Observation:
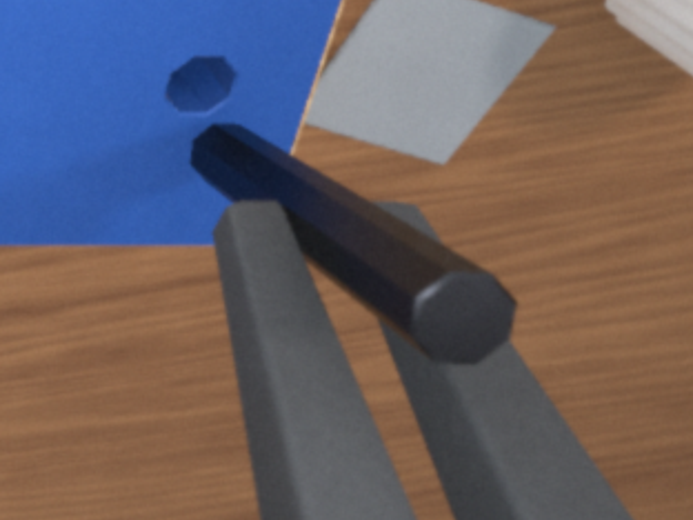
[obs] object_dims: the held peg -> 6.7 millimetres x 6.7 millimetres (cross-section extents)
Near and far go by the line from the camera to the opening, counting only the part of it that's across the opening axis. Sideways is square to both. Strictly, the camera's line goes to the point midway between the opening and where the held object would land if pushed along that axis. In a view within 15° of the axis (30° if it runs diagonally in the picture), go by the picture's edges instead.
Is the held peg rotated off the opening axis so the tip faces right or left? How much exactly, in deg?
Left, 8.8°

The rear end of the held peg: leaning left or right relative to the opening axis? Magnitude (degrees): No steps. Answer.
Right, 8.8°

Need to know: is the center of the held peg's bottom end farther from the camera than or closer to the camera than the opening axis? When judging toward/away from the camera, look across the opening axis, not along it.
Farther

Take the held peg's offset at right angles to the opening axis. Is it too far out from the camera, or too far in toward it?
Too far out from the camera, 7.4 mm.

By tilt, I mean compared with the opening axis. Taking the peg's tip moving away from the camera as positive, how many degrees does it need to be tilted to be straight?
-18.9°

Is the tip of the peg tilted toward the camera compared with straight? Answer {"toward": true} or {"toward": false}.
{"toward": false}
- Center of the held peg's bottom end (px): (221, 152)
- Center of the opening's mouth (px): (201, 86)
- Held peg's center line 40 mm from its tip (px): (399, 274)
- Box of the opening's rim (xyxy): [167, 58, 235, 114]
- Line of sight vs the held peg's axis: 23.0°
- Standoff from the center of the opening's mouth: 2.5 mm
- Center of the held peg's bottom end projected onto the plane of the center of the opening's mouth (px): (213, 140)
